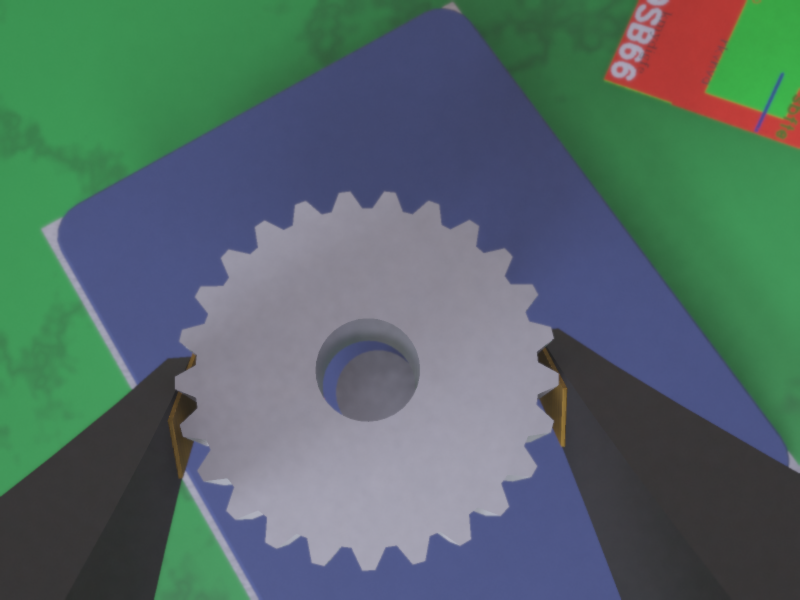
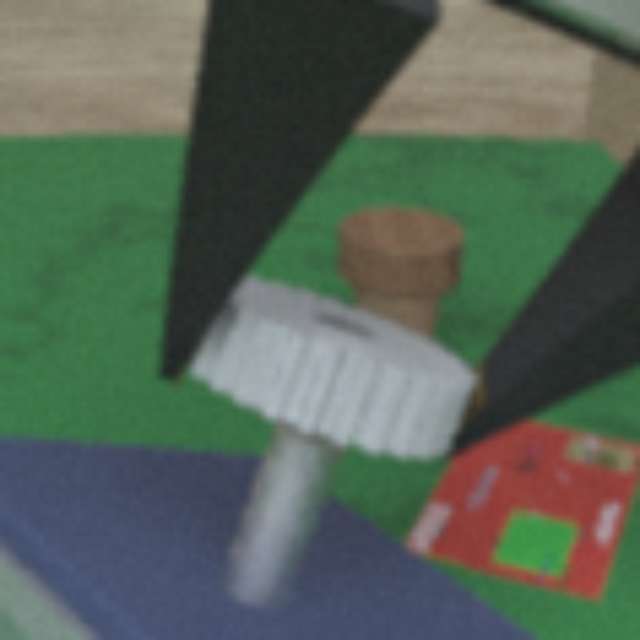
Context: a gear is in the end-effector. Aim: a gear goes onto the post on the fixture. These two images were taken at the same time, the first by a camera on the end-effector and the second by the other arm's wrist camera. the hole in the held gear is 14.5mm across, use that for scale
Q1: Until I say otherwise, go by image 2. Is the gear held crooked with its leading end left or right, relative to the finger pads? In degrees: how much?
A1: 0°

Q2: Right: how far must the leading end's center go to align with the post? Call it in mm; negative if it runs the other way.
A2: +1

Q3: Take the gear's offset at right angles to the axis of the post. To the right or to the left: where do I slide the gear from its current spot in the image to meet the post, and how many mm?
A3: To the right, 1 mm

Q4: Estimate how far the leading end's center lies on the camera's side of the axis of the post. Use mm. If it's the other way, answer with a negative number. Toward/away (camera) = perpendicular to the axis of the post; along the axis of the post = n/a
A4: 0
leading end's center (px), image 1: (369, 385)
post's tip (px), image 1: (378, 391)
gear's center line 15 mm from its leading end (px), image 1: (367, 369)
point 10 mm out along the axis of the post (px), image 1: (378, 382)
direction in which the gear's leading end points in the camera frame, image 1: [-0.03, 0.25, 0.97]
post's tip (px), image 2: (311, 433)
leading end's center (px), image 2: (316, 399)
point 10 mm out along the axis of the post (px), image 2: (329, 385)
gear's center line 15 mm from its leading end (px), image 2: (343, 326)
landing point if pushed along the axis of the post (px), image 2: (304, 431)
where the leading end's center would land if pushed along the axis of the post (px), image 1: (369, 392)
